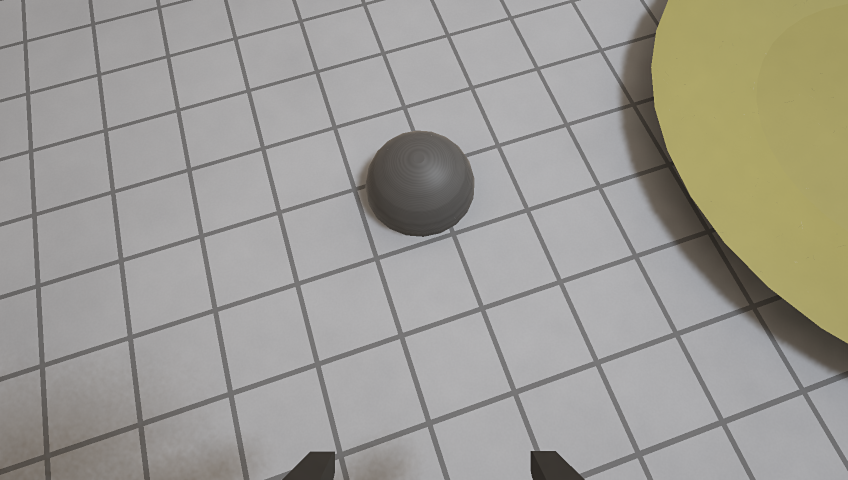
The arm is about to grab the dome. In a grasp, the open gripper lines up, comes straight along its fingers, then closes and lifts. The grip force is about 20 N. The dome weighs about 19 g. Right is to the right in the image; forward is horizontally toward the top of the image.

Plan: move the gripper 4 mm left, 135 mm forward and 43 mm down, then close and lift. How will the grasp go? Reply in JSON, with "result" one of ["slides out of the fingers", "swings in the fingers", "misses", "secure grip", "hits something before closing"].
{"result": "misses"}

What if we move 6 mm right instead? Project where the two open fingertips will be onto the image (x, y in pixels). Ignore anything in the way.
(357, 460) and (553, 460)

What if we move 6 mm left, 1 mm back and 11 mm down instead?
(320, 462) and (502, 462)
